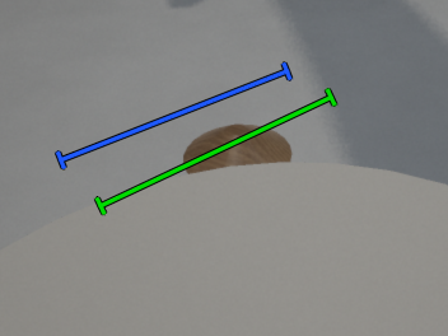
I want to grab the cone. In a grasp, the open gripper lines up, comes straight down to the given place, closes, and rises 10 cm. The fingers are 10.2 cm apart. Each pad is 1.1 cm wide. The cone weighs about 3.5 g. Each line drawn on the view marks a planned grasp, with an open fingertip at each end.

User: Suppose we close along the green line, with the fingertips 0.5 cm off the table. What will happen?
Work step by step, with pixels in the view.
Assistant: Open fingertips: [100, 205] and [331, 97]
Way in: clear.
The fingers overlap it by 0.6 cm from their tips.
They meet a corner or a slope.
That's too steep for friction to hold.
Answer: It slips out of the fingers as they lift.
